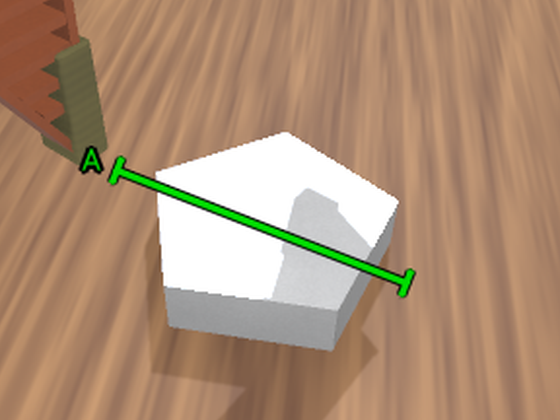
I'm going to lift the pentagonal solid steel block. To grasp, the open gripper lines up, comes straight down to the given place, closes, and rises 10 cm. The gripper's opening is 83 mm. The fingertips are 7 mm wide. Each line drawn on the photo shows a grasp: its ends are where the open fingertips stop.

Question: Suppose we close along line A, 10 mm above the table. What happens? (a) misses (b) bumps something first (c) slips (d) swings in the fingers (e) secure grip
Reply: e
